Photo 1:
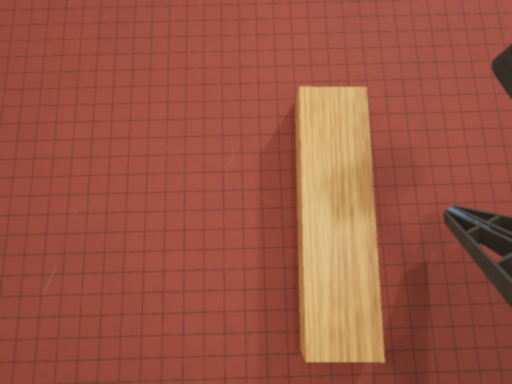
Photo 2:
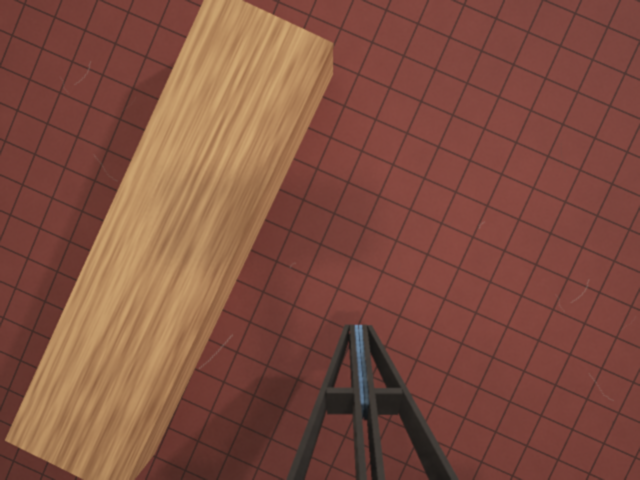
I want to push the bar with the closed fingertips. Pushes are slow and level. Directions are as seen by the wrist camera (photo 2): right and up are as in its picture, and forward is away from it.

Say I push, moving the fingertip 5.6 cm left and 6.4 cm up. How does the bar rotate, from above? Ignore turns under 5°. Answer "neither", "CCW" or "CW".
CCW

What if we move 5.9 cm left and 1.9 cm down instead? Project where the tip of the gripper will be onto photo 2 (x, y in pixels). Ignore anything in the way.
(174, 392)

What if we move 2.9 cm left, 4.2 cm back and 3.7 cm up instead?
(237, 204)

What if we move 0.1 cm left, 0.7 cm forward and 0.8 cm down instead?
(352, 350)

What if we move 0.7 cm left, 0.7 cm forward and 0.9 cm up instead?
(333, 300)
